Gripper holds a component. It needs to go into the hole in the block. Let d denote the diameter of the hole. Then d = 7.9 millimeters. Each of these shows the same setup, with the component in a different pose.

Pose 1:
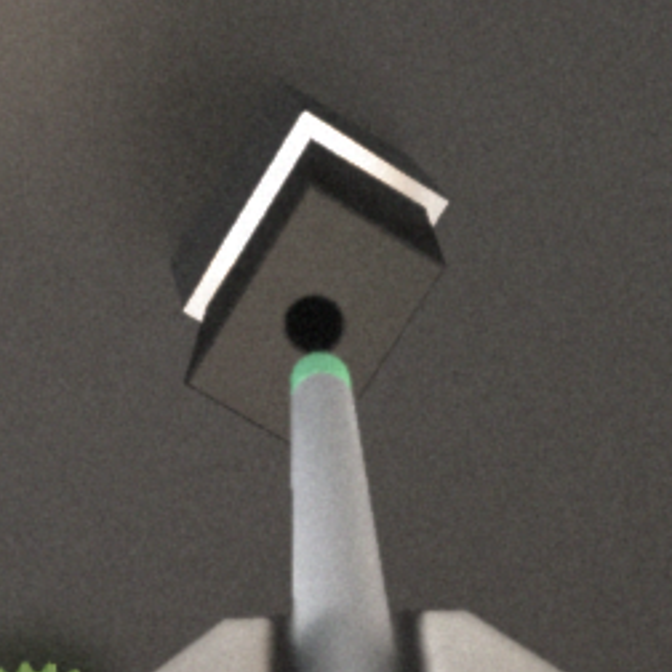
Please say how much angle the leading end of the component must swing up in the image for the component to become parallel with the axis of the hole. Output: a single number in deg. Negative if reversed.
3

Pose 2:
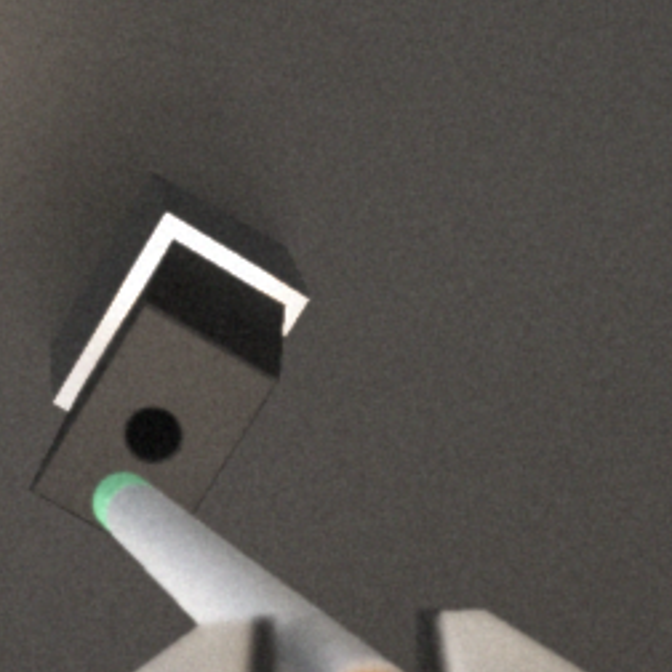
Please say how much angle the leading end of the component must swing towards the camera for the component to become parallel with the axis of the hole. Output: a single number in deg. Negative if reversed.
17

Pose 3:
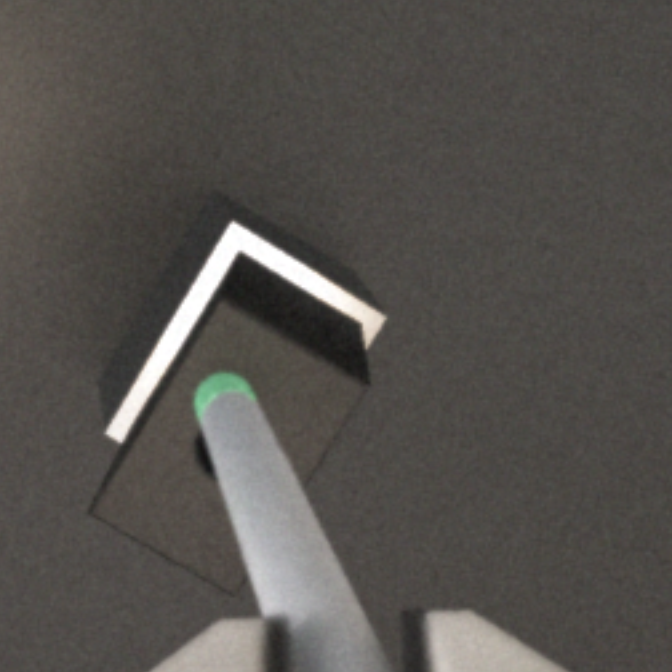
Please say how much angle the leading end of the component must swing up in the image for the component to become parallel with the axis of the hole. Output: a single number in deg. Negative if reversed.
0
